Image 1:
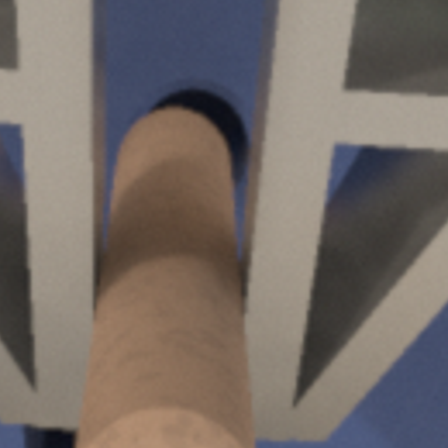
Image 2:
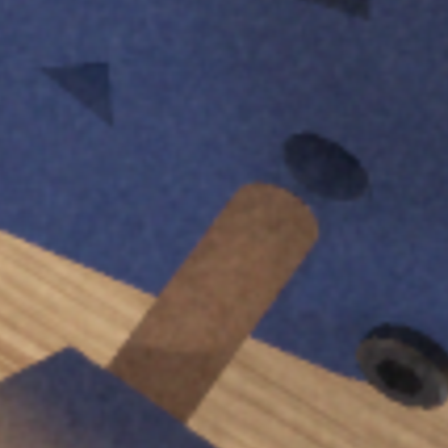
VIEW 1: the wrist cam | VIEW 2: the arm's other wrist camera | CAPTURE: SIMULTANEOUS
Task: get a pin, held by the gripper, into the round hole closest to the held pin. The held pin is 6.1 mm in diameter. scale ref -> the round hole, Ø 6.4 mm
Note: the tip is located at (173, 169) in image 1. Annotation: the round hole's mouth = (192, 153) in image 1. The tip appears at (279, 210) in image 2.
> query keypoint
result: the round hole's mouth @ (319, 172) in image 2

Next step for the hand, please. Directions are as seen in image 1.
Tilt the pin's back end 3 degrees toward the bottom of the picture, pivoting on its tip. Move the pin 1.0 mm to the right. Then guide it straight in.
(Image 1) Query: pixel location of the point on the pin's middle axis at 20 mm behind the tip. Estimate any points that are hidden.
(171, 252)
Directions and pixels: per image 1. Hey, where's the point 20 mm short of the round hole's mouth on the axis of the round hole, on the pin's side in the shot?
(190, 250)
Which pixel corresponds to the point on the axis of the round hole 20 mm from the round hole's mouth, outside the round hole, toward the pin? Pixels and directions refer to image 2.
(174, 353)
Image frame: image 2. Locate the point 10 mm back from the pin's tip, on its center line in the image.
(213, 302)
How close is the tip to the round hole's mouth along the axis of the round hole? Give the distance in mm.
5.6 mm
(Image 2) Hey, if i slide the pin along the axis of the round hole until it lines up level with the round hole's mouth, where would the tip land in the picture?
(319, 161)
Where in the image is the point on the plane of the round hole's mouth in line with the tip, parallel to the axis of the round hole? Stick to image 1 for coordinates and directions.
(174, 144)
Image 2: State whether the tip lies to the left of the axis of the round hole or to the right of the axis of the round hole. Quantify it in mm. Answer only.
0.5 mm left
